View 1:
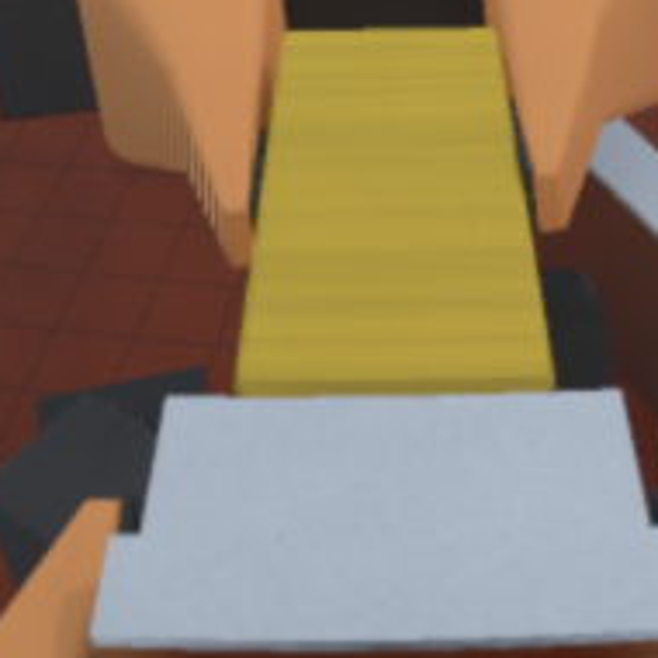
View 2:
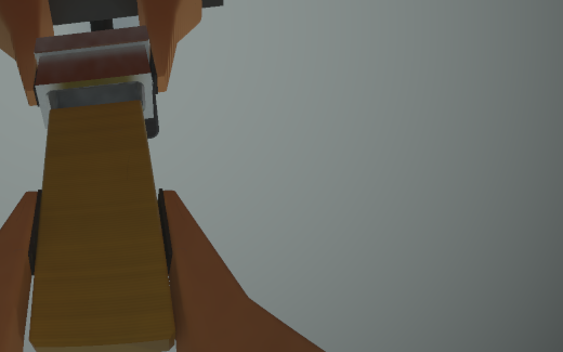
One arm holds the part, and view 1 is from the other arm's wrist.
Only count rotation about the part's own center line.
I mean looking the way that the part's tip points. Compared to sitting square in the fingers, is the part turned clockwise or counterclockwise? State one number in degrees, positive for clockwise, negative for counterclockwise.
-6
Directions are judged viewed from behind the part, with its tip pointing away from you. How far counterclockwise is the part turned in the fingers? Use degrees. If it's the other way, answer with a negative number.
6
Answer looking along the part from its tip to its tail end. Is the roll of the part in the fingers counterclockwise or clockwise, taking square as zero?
Clockwise
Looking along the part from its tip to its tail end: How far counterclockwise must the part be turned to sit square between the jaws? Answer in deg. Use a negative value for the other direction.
6
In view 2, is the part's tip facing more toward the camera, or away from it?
Away
